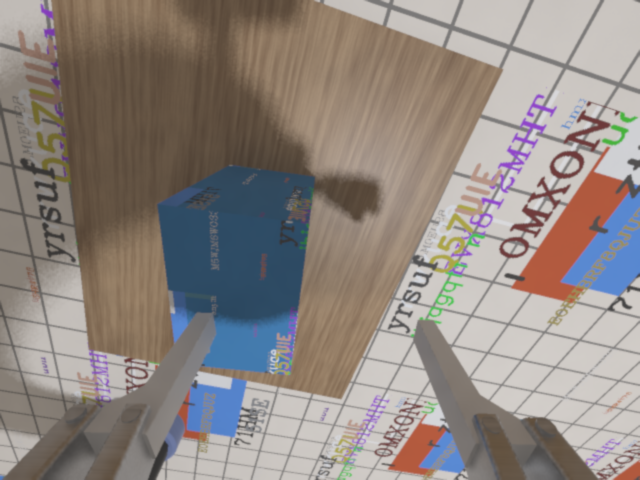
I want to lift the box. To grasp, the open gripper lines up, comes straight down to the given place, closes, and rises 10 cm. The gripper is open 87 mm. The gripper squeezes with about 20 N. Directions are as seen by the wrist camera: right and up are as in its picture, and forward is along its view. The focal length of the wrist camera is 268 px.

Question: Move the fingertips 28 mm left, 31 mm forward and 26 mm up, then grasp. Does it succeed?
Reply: Yes.
